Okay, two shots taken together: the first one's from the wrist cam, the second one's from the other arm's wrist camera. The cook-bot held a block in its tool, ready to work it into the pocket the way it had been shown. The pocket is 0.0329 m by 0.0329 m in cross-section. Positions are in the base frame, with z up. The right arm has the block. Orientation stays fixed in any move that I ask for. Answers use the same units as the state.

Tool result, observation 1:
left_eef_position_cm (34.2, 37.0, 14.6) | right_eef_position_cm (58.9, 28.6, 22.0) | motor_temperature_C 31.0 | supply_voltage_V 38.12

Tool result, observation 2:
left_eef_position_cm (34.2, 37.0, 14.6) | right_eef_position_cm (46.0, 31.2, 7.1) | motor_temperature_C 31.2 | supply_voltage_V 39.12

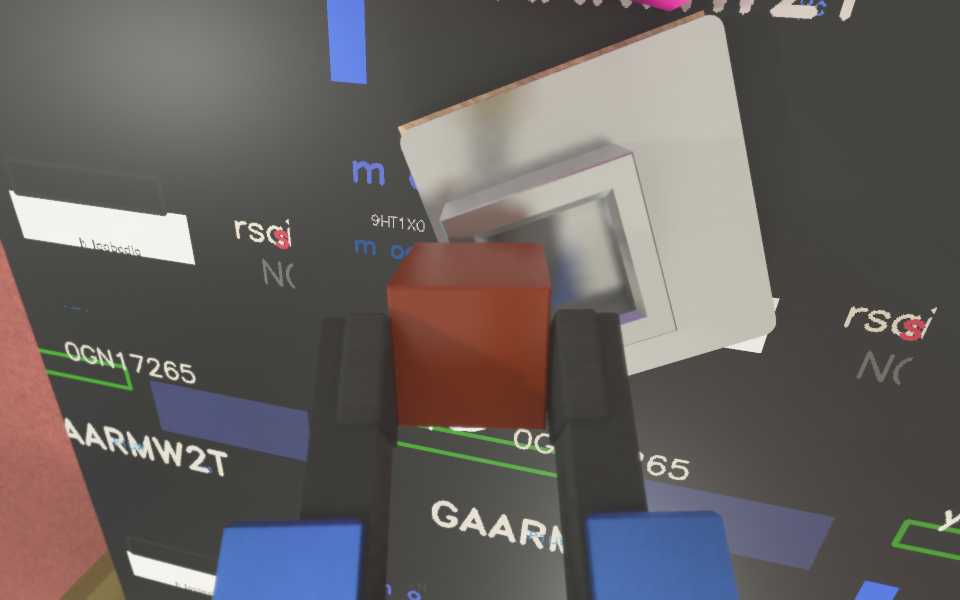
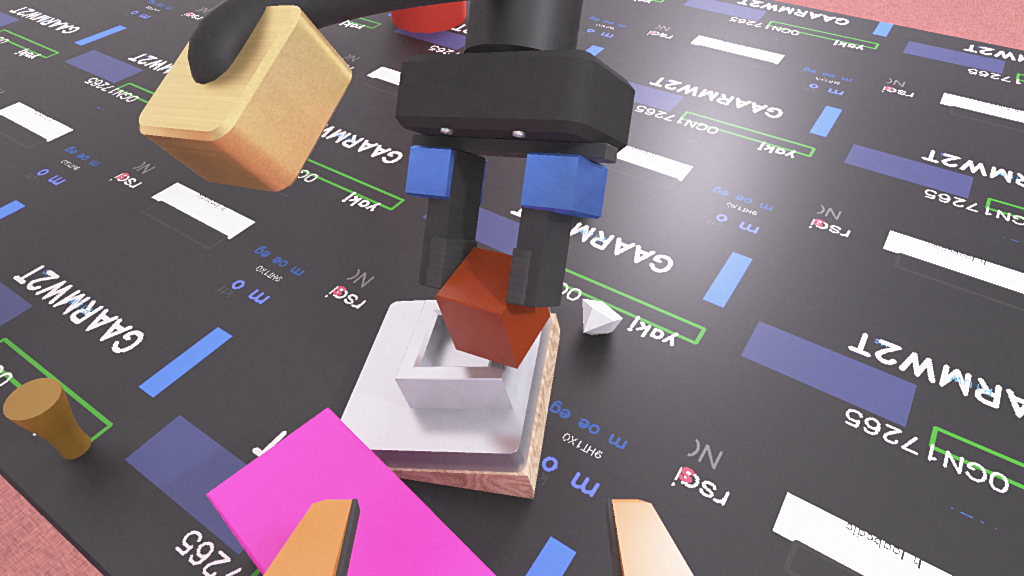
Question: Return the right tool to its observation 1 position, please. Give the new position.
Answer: (58.9, 28.6, 22.0)
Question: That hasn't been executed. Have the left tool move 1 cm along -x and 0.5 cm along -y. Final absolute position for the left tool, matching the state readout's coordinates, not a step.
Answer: (33.2, 36.5, 14.6)
